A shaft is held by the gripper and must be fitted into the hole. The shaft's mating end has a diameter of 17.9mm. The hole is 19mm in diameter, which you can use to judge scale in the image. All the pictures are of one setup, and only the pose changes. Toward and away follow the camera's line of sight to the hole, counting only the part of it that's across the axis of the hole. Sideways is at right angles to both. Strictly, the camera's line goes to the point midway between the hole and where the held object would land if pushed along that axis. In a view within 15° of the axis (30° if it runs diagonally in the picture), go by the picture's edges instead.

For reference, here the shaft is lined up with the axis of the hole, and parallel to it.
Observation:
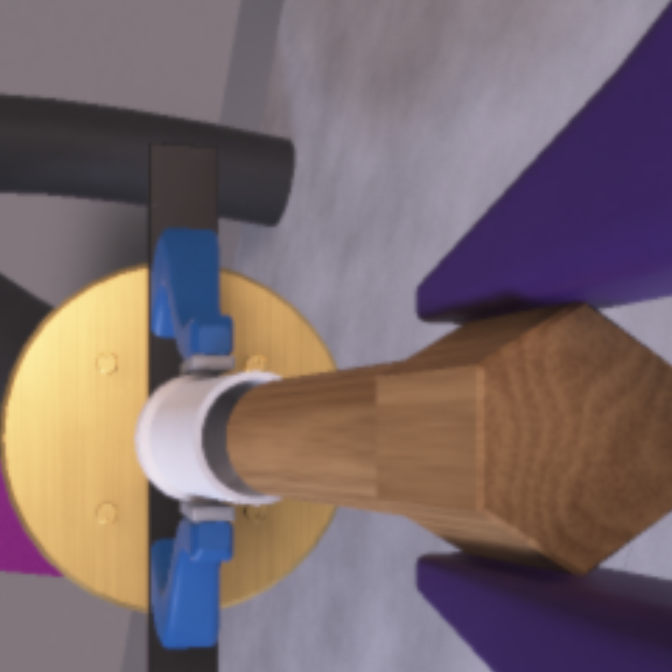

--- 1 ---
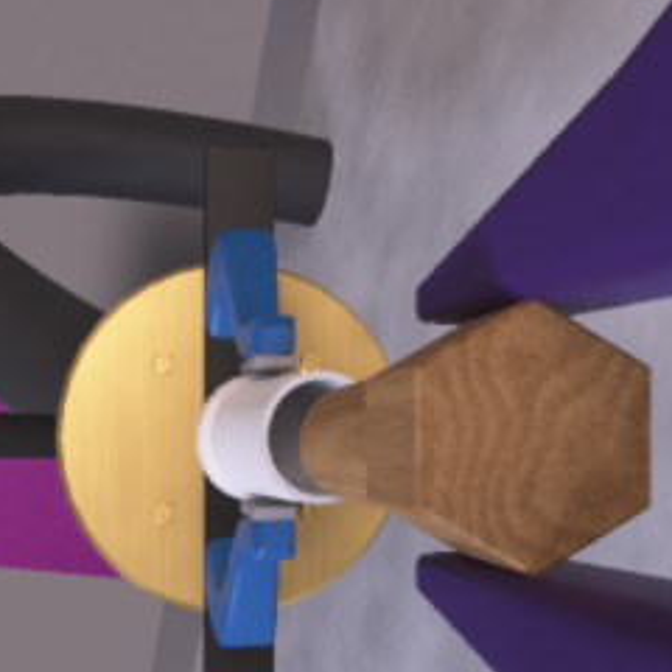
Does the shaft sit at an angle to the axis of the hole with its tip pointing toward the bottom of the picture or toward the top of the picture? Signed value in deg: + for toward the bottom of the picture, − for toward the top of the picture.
1

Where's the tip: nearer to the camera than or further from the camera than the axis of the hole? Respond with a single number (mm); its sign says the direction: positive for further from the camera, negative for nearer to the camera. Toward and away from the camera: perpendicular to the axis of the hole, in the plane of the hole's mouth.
2.2

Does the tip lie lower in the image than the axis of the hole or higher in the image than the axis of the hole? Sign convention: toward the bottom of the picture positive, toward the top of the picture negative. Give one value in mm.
0.8

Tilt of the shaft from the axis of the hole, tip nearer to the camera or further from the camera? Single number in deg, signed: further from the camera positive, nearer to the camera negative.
11

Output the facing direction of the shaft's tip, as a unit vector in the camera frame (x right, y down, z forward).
[-0.12, 0.01, 0.99]

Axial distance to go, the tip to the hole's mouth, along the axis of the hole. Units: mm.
7.5 mm

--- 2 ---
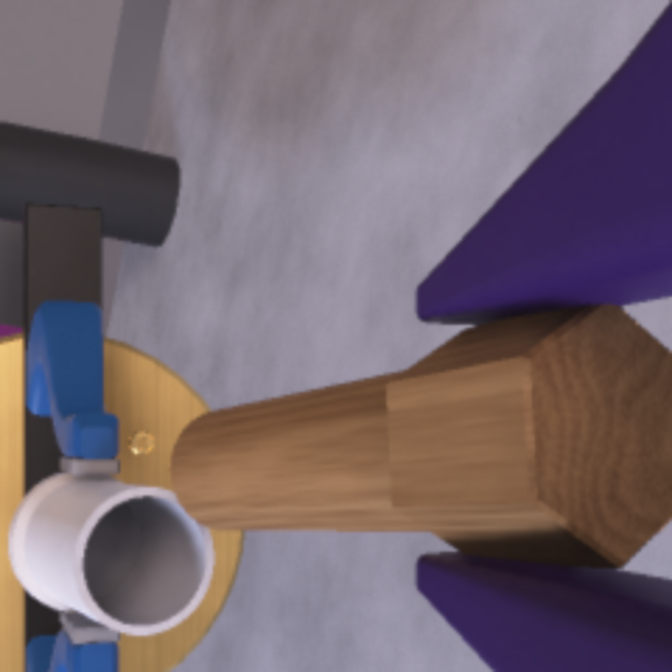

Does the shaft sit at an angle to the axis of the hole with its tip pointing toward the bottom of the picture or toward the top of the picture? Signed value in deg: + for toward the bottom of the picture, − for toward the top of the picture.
5

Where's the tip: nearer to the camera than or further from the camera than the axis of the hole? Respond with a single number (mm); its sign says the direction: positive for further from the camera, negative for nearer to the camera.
8.1

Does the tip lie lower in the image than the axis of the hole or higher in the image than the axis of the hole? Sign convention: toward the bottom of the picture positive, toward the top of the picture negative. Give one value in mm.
-15.0

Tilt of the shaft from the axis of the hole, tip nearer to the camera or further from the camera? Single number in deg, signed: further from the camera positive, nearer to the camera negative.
-3

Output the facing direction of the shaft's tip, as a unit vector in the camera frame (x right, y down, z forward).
[-0.50, 0.07, 0.86]

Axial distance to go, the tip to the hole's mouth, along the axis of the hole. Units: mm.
1.5 mm

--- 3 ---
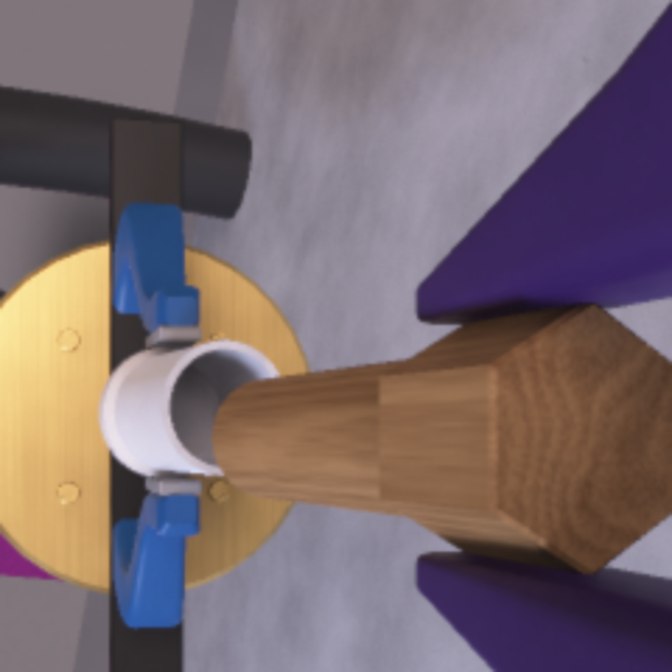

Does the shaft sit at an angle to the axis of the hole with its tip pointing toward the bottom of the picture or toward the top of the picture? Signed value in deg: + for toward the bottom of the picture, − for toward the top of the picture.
0

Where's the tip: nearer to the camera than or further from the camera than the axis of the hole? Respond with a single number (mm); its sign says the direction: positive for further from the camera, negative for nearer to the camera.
2.2

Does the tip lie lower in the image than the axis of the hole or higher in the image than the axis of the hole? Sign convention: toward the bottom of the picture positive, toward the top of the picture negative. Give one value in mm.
4.9

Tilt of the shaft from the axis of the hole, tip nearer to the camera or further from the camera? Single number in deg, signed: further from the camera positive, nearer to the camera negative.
0

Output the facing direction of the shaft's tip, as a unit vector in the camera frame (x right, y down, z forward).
[-0.38, 0.00, 0.93]

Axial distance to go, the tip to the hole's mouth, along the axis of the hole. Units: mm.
9.3 mm

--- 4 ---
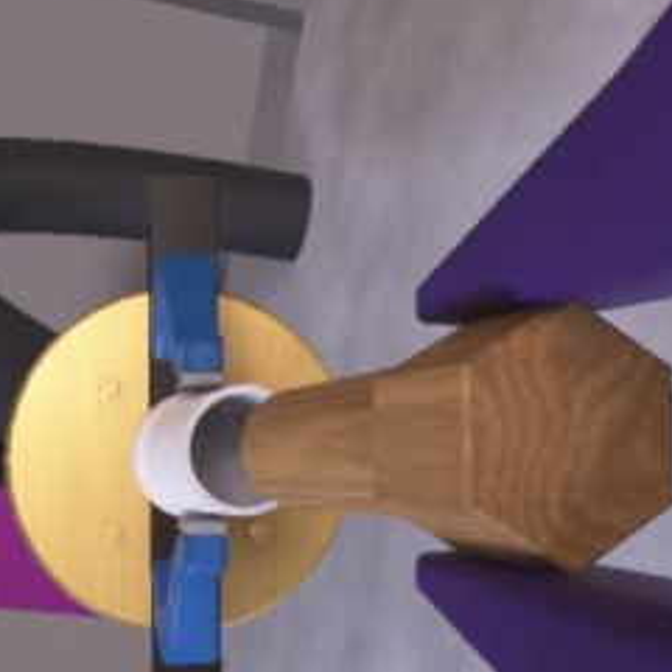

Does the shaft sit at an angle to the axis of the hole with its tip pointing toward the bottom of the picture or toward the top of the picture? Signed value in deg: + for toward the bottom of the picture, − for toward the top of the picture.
-1

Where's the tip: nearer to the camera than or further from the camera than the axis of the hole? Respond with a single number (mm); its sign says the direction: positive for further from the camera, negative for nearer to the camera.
3.5

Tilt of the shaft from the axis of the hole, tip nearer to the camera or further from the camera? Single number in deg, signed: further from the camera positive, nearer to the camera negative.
1

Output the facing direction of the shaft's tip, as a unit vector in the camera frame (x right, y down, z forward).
[-0.29, 0.02, 0.96]

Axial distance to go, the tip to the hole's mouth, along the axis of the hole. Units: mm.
13.7 mm

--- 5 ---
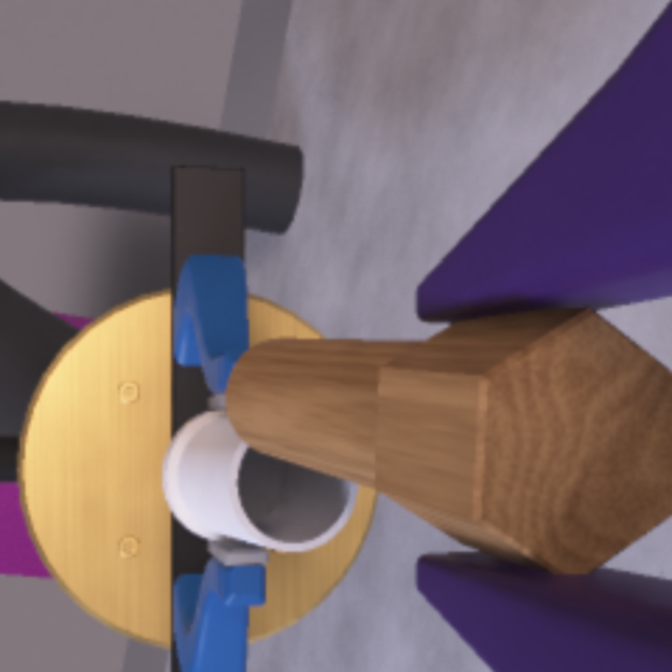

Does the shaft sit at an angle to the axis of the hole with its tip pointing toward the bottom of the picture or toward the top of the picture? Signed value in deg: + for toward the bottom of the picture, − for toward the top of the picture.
-6

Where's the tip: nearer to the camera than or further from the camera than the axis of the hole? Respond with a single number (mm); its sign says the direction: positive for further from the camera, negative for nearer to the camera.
-3.5

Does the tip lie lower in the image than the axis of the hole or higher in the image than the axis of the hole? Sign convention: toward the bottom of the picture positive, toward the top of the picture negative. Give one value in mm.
-13.3

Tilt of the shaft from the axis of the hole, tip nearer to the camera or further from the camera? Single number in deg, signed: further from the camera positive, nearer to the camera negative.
0

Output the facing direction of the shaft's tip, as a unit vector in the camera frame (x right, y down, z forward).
[-0.34, -0.10, 0.94]

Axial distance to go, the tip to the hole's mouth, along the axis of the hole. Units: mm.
1.1 mm

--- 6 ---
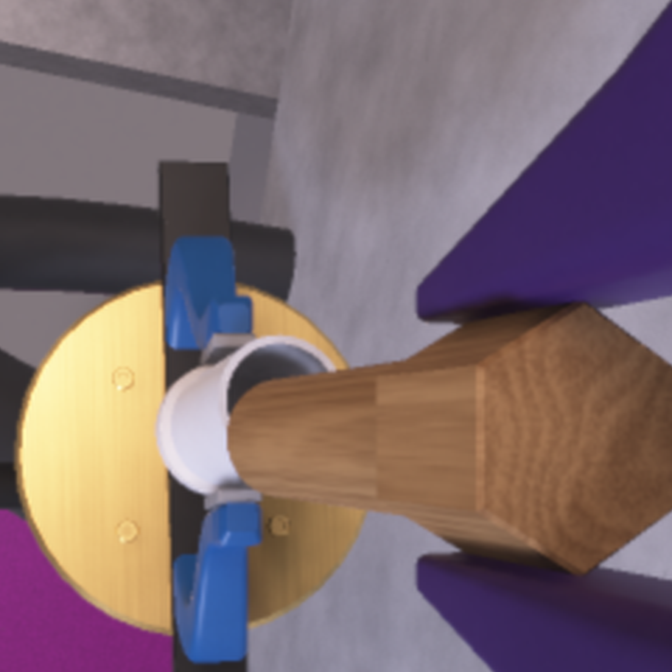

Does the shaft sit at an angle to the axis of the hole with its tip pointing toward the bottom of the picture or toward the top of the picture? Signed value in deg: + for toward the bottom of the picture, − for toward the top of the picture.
-7

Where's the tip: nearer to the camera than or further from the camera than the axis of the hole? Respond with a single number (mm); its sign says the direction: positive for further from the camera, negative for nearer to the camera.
-4.4

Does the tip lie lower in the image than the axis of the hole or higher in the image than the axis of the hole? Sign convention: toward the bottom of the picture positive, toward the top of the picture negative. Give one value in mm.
4.8

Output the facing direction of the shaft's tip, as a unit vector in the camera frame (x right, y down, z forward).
[-0.33, 0.00, 0.94]

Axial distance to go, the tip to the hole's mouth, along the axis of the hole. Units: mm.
3.0 mm

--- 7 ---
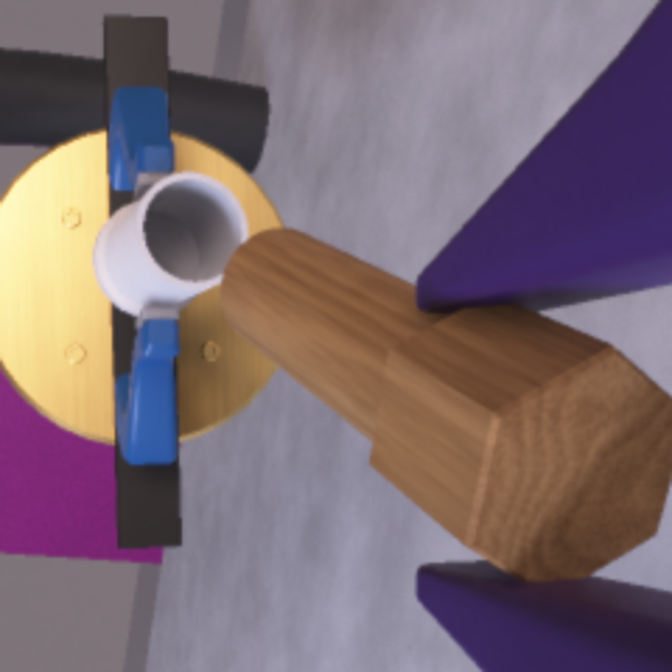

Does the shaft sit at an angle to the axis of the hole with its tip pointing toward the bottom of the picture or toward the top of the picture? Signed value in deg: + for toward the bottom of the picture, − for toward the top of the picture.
-19

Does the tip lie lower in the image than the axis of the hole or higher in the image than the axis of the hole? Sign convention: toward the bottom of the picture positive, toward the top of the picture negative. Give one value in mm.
13.9

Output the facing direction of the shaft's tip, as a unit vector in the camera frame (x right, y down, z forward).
[-0.35, -0.35, 0.87]

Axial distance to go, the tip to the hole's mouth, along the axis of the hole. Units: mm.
40.2 mm
